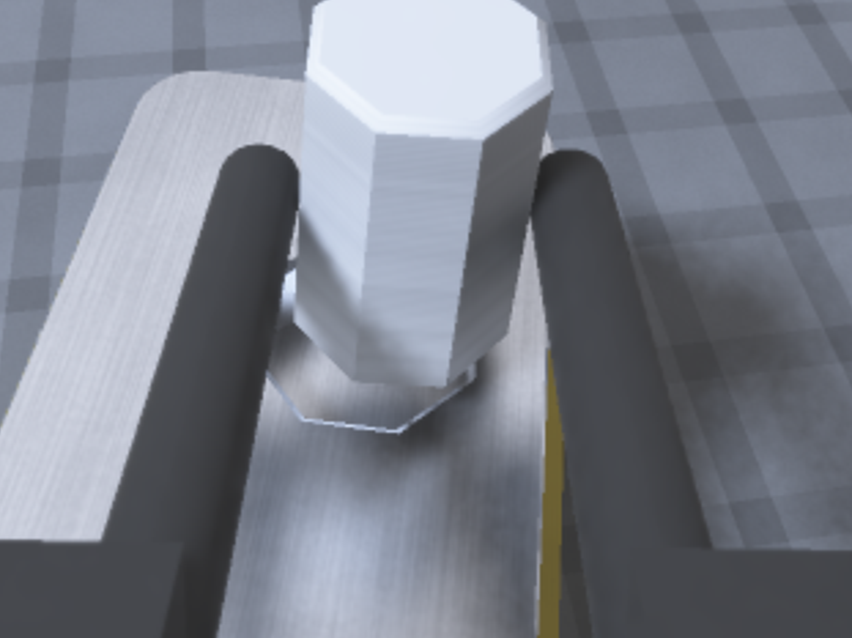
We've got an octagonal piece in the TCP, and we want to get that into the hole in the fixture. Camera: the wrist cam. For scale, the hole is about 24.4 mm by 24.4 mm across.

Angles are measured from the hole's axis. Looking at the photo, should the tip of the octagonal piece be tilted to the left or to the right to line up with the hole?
To the right.
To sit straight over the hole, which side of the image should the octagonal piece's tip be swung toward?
Right
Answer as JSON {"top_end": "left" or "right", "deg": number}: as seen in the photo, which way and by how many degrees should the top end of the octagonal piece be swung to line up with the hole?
{"top_end": "left", "deg": 2}
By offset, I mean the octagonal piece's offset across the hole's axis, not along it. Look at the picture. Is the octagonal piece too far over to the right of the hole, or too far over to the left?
right
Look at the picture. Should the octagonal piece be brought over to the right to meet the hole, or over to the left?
left
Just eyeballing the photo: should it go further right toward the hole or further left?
It should go further left.
